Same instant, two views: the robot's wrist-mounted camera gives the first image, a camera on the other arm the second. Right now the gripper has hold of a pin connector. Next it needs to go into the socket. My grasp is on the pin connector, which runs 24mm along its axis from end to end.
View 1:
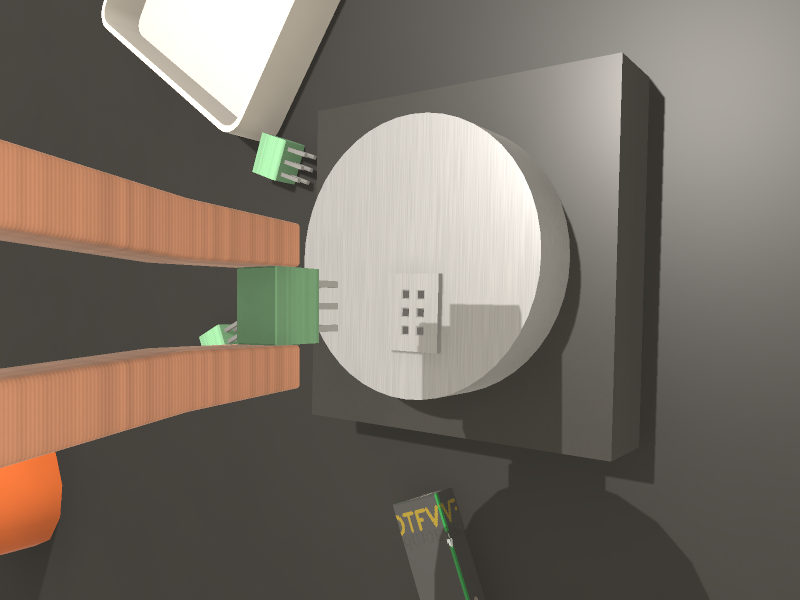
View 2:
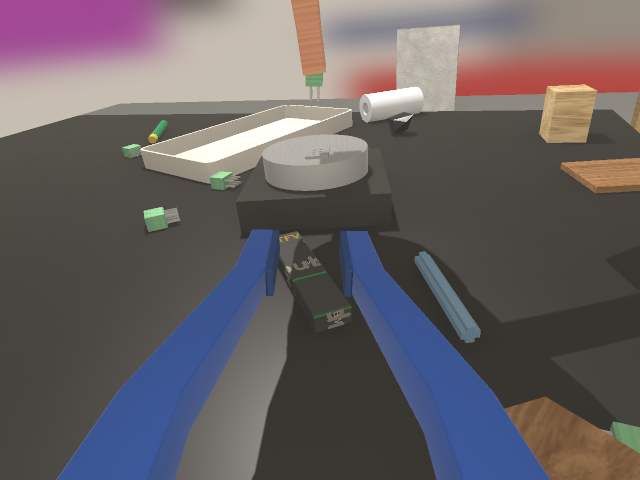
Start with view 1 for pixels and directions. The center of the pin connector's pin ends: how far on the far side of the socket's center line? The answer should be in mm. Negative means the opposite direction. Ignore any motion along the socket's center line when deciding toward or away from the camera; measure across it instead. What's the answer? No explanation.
-0.9

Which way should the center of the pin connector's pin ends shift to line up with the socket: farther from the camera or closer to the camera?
Farther

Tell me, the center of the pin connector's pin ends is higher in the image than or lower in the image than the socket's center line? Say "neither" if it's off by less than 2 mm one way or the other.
neither

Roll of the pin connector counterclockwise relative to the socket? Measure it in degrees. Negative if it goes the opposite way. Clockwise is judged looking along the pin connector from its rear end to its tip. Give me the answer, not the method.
2

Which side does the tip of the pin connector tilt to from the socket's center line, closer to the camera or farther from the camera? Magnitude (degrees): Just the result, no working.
4° farther
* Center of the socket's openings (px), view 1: [412, 312]
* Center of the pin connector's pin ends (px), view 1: [326, 306]
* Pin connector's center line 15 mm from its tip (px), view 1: [284, 306]
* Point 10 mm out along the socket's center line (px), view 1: [391, 312]
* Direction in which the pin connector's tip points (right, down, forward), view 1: [0.53, 0.00, 0.85]
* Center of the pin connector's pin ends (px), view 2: [314, 99]
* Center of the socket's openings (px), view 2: [317, 151]
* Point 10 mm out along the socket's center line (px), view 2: [316, 138]
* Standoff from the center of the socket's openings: 36.9 mm
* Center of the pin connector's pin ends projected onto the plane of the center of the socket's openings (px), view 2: [318, 150]
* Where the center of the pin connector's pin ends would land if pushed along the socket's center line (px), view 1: [415, 307]

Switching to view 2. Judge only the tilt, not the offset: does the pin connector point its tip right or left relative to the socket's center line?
Left
